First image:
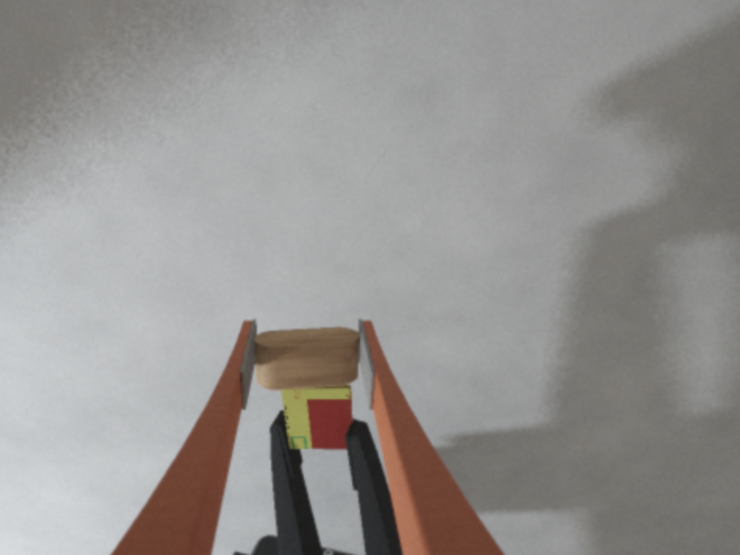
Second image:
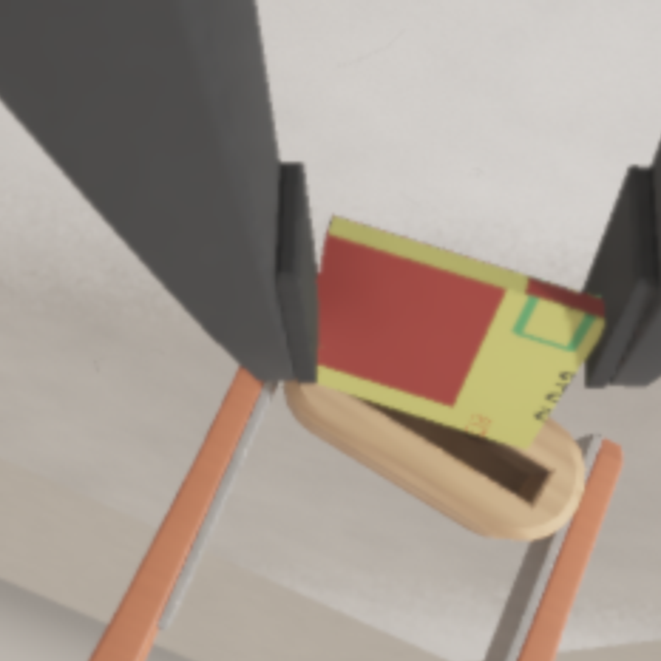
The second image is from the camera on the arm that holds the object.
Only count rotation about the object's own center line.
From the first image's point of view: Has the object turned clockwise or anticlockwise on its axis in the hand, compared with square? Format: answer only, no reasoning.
anticlockwise
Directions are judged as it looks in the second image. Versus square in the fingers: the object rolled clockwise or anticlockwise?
clockwise
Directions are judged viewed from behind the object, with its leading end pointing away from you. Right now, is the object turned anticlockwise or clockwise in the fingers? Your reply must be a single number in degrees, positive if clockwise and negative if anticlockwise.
15
